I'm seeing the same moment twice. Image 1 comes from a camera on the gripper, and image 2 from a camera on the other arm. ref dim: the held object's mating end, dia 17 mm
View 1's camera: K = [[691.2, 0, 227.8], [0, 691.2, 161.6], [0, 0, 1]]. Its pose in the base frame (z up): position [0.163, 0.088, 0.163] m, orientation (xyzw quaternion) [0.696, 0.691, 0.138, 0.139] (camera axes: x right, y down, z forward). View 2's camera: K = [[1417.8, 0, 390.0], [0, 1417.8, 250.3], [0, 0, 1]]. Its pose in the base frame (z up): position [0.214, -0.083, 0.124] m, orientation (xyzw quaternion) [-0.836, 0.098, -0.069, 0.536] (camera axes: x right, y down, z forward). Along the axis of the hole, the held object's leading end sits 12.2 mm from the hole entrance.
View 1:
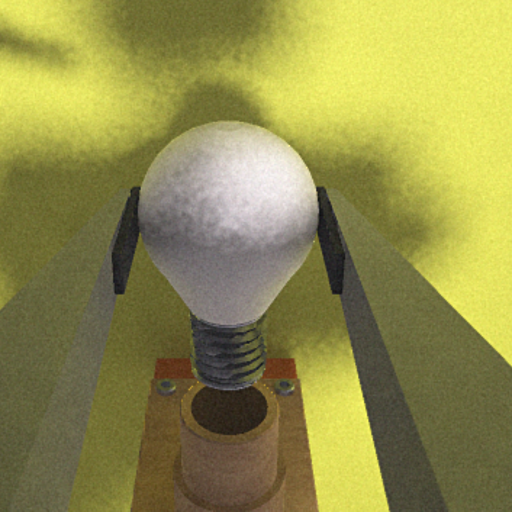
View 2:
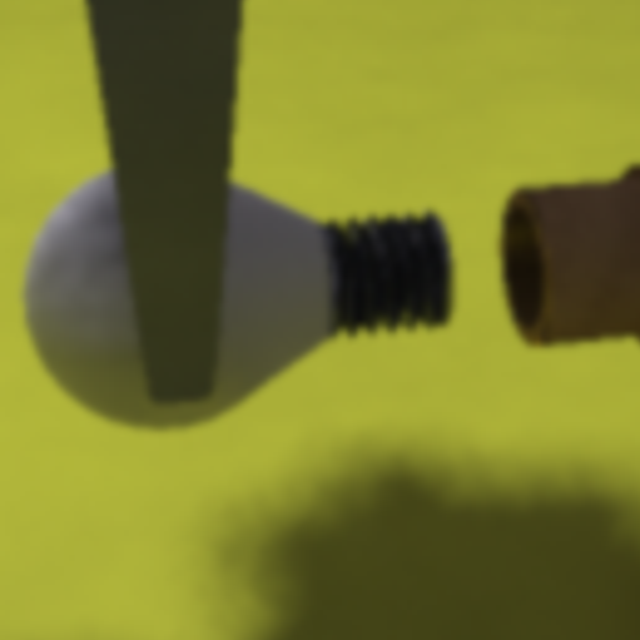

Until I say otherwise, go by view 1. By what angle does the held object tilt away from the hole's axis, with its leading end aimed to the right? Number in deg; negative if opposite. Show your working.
Leading end at [228, 366]
50 mm back along its center line: [228, 155]
If it were straight, that would be at [228, 155]
The difference has a component of 0.0 px to the left
At about 5.2 px/mm, that's 0.0 / 5.2 = 0.0 mm
Its rear end leans asin(0.0 / 50) = 0° that way
Answer: 0
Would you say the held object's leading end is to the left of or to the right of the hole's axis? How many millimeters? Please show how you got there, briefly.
Leading end at [228, 366], hole at [229, 406]
Gap along the axis ≈ 12.2 mm
Pushed straight in, it lands at [228, 409]
Its miss has a component of 1.1 px to the left
Scale that way ≈ 4.39 px/mm
Offset = 1.1 / 4.39 = 0.3 mm
Answer: Left, 0.3 mm
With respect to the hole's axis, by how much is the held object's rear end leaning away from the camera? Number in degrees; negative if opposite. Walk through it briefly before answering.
If it were straight, the held object would be seen about 51° from end-on
It's seen about 51° from end-on
Its rear end leans 51 - 51 = 0°
Answer: 0
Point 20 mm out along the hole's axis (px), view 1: [229, 333]
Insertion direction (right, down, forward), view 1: [0.00, 0.92, 0.38]
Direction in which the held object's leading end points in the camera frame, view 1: [0.00, 0.92, 0.38]
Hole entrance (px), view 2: [522, 267]
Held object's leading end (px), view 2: [439, 269]
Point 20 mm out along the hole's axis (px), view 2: [384, 280]
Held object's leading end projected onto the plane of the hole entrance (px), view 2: [523, 261]
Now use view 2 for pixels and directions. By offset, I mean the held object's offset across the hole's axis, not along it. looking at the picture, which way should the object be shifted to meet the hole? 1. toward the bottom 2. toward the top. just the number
1
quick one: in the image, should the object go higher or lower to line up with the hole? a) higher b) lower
b
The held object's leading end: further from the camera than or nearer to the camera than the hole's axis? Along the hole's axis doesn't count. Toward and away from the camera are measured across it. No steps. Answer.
Nearer
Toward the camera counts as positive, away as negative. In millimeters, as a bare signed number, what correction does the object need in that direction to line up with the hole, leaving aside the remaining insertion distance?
-0.7
